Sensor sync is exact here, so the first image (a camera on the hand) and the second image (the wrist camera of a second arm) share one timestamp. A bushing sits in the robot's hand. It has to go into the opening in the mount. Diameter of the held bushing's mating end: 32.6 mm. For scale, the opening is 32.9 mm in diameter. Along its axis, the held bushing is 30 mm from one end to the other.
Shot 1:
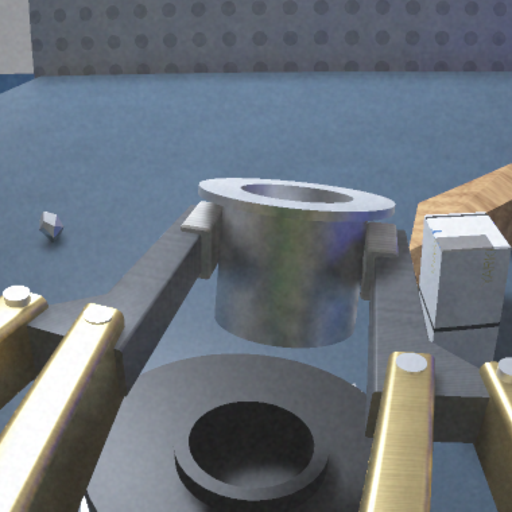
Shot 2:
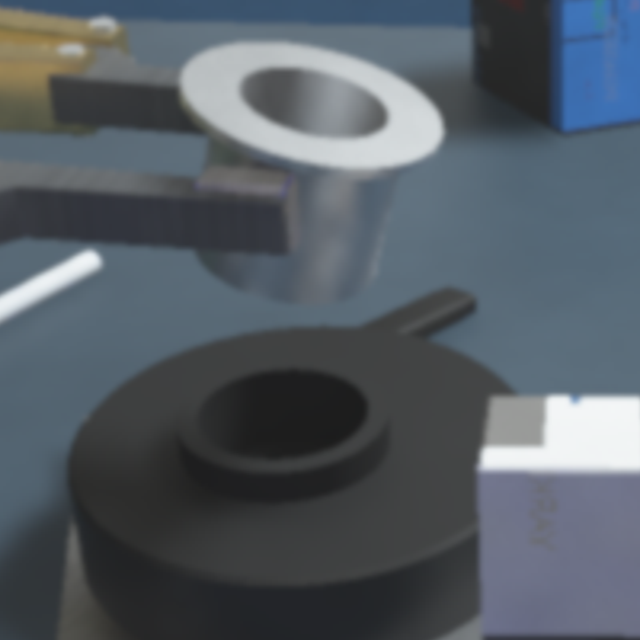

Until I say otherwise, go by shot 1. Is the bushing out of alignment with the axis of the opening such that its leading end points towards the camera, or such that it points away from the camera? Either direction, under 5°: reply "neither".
Towards
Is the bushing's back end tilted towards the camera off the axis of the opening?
No
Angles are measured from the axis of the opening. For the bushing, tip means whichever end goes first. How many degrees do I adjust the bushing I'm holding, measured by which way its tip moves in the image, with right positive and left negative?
2°
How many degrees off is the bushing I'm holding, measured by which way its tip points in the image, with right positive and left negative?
-2°
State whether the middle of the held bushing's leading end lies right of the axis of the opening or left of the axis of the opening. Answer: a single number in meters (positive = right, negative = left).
+0.0068
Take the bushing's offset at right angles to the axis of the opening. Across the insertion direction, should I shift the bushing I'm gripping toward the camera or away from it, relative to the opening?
I should shift it toward the camera.
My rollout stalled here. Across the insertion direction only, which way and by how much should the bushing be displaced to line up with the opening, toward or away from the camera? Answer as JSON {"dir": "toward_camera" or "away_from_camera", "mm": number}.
{"dir": "toward_camera", "mm": 3.9}
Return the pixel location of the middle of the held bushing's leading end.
x=284, y=320
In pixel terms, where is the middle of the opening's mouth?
x=251, y=441
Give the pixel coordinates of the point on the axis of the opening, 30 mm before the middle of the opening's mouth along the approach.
x=253, y=356
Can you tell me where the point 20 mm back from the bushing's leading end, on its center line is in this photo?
x=292, y=238
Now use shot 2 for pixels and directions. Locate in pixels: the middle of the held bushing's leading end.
x=285, y=253
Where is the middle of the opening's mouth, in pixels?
x=283, y=412
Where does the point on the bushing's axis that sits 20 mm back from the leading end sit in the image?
x=304, y=156
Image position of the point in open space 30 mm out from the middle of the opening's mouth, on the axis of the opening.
x=272, y=276
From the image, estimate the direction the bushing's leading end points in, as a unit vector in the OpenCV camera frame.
[-0.28, 0.80, 0.53]
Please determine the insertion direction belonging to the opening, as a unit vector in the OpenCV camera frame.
[-0.04, 0.85, 0.53]
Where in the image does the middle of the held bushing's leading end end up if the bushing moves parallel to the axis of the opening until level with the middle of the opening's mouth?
x=299, y=432
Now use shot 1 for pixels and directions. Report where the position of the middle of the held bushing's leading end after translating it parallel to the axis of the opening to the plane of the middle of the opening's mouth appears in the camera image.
x=277, y=432
